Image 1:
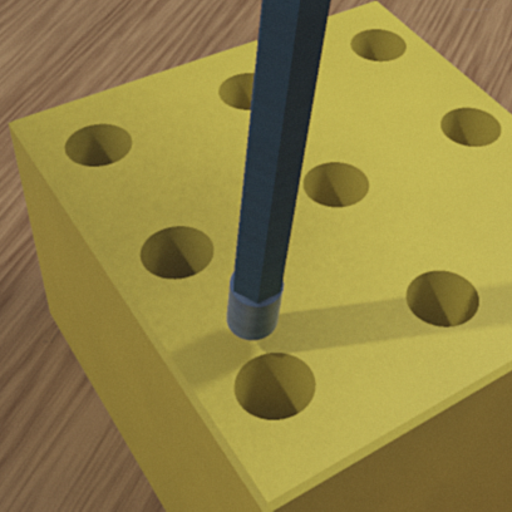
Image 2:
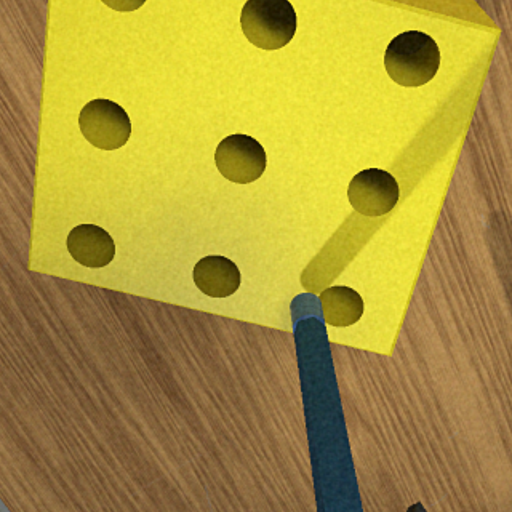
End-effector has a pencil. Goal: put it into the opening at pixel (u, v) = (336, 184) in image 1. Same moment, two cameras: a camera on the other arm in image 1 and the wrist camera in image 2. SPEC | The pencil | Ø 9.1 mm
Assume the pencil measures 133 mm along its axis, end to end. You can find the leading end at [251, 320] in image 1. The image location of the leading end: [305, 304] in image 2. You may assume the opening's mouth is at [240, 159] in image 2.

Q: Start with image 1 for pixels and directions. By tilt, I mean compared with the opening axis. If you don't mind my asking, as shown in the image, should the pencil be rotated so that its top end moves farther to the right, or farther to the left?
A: Its top end should move 5° farther to the left.

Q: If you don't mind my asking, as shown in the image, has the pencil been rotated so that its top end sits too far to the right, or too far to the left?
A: Its top end sits 5° too far to the right.

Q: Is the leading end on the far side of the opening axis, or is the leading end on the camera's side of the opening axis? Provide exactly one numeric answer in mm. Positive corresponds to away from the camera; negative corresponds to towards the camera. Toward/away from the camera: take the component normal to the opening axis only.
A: -41.7

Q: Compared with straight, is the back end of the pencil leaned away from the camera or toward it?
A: Toward the camera

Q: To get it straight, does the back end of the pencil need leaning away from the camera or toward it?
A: Away from the camera

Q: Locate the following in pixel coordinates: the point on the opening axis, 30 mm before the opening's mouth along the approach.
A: [342, 71]

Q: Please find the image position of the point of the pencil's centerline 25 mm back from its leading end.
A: [262, 240]

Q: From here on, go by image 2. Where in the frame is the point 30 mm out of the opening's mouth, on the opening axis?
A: [219, 200]

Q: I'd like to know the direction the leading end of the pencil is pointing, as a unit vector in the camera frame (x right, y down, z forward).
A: [-0.12, -0.48, 0.87]

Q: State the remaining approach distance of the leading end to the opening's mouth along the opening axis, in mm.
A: 5.9 mm

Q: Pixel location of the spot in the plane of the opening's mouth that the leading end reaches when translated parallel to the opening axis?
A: [307, 294]

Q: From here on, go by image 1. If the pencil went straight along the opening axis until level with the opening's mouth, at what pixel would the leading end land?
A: [252, 341]

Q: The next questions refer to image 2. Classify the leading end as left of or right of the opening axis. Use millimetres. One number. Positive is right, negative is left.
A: 28.7

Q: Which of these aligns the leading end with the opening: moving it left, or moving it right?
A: left
